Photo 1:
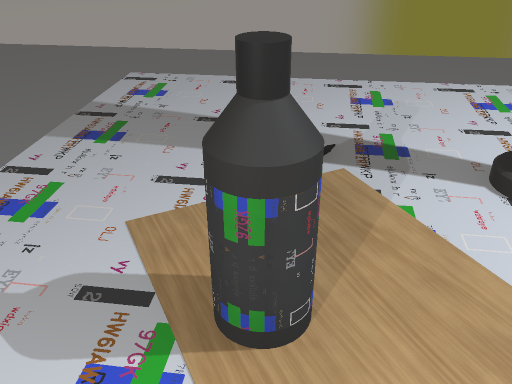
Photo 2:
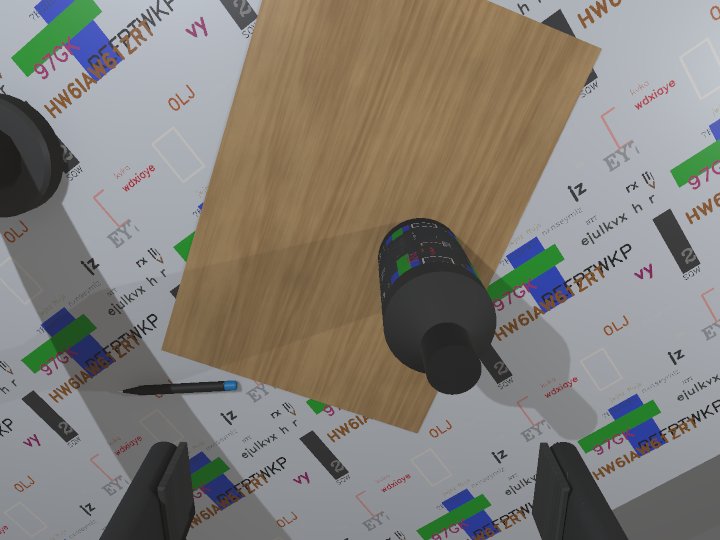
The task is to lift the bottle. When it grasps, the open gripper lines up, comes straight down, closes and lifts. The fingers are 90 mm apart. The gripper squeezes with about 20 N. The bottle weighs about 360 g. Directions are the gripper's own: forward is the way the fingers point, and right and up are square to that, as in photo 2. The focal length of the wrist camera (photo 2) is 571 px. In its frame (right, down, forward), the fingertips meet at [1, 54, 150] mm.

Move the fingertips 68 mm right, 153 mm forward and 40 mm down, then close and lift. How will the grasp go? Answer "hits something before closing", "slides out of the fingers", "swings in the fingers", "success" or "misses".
success

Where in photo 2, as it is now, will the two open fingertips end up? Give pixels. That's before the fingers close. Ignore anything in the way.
[406, 348] and [573, 348]

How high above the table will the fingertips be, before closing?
159 mm
